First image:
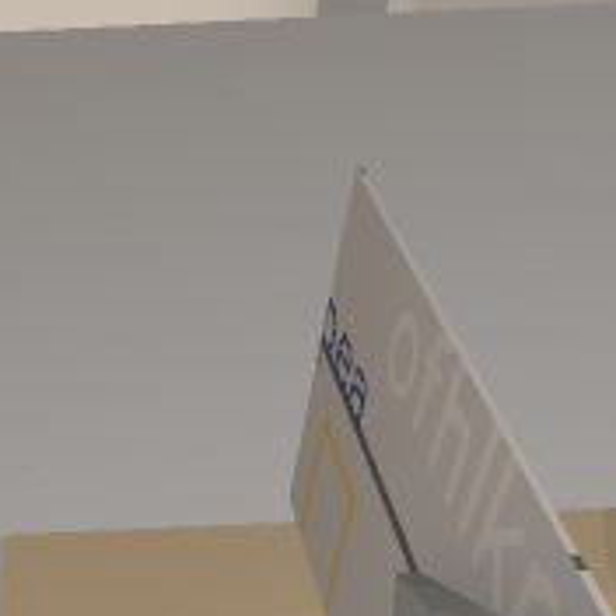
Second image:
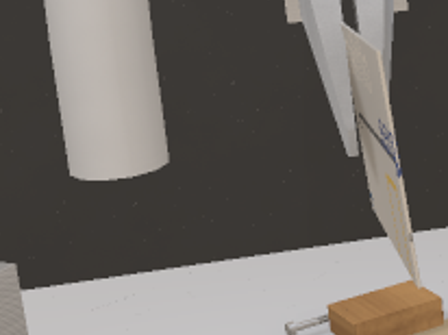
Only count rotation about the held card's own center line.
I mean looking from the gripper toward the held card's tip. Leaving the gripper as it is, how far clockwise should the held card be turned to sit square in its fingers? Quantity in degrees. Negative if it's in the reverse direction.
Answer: -3

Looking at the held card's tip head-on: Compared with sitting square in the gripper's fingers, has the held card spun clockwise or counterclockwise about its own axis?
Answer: Counterclockwise
